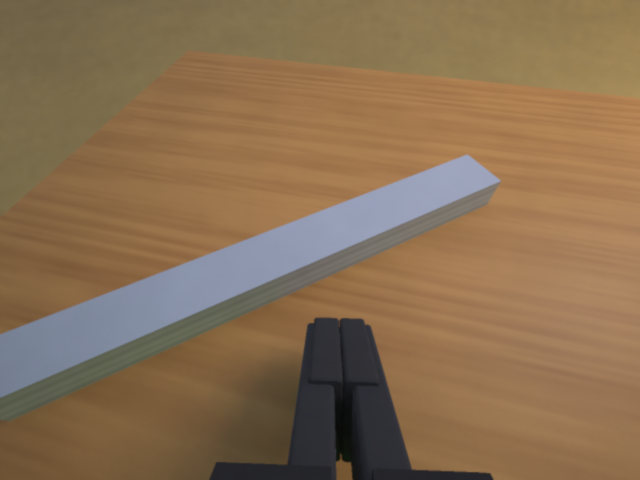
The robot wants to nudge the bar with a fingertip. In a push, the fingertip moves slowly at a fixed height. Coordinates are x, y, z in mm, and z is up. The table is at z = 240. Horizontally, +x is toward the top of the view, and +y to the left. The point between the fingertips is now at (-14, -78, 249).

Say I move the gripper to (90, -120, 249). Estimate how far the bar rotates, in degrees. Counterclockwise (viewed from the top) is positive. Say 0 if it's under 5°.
19
